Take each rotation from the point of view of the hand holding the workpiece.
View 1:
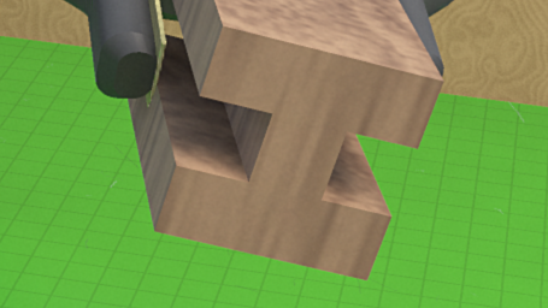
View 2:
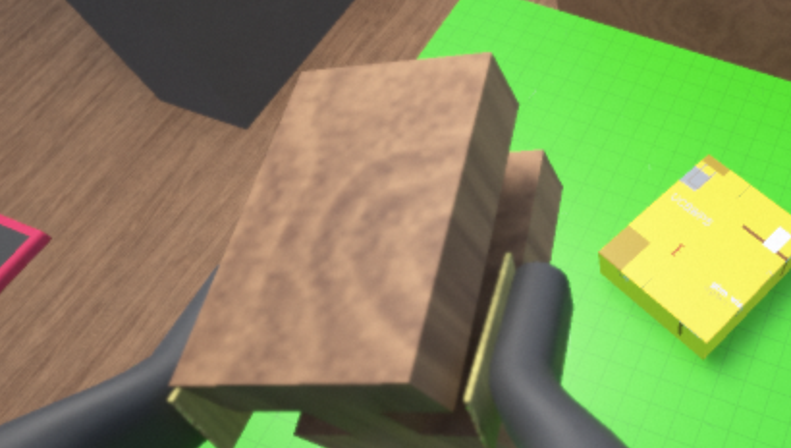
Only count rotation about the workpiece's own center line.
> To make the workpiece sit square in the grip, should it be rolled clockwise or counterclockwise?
clockwise
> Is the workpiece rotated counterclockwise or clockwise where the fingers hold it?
counterclockwise
